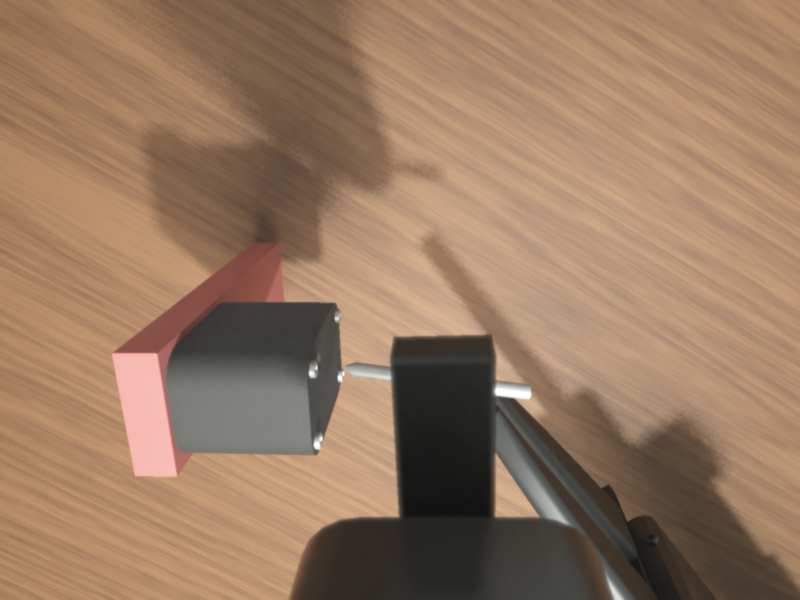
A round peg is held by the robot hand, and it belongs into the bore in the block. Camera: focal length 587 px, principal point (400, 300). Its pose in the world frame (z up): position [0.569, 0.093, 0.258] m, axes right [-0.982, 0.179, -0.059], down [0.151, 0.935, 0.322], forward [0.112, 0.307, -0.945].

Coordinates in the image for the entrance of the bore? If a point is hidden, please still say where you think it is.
(318, 361)
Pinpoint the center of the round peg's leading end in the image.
(345, 368)
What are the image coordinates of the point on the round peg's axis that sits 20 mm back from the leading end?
(419, 377)
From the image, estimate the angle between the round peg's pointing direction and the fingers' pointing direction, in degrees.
90
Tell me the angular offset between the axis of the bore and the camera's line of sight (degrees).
79
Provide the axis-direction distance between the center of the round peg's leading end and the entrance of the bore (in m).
0.0092
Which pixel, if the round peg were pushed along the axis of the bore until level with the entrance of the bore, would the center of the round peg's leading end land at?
(312, 368)
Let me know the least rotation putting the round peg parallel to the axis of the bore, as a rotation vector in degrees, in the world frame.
[0, 0, 7]
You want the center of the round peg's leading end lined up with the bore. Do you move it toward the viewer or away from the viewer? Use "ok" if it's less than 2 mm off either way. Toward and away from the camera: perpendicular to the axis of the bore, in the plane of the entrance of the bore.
away
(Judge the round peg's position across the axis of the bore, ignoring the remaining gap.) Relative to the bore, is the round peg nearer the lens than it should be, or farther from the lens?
Nearer
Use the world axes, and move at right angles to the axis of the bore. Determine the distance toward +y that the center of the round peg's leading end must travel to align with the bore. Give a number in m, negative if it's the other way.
0.0022
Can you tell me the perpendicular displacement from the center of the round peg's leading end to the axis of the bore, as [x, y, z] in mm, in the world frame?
[0.4, 2.2, -8.9]
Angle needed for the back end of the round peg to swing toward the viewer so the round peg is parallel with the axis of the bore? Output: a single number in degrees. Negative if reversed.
3
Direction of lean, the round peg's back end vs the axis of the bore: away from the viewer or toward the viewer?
away
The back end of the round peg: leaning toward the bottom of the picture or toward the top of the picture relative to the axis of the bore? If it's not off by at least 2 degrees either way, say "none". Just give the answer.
down
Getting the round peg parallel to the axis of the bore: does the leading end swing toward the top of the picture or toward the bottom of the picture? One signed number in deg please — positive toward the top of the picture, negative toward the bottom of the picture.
-7
